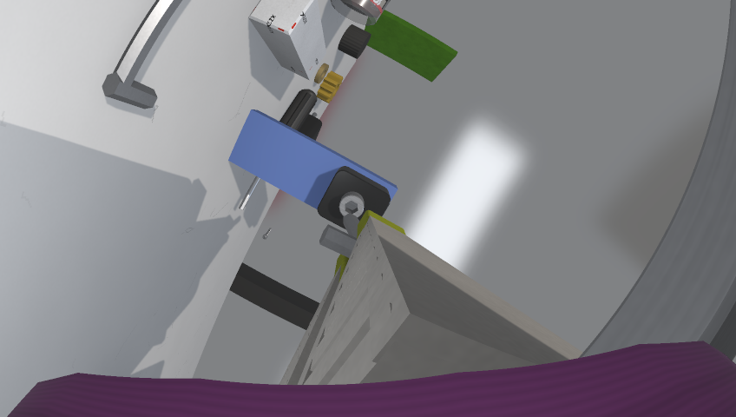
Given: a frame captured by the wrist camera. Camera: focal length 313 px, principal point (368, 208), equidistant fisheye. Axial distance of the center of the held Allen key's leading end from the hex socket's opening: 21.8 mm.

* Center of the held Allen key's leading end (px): (349, 219)
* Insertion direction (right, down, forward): [0.00, -0.27, 0.96]
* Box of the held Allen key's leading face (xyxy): [343, 212, 356, 226]
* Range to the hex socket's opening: 15.1 cm
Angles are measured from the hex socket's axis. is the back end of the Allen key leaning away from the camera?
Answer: no
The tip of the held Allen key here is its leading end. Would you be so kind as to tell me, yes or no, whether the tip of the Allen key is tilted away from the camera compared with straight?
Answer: Yes
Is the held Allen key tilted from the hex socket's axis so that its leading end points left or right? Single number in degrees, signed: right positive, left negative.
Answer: -11
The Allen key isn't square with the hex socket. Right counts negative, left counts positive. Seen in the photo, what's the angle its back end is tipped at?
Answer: -11°
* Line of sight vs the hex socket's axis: 16 degrees
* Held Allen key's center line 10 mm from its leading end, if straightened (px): (348, 227)
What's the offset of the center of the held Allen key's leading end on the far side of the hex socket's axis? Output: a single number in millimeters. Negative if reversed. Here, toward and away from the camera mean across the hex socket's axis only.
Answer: -0.7
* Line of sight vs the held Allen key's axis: 16 degrees
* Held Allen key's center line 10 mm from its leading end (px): (353, 226)
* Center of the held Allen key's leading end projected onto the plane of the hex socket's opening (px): (352, 206)
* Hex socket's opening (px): (351, 207)
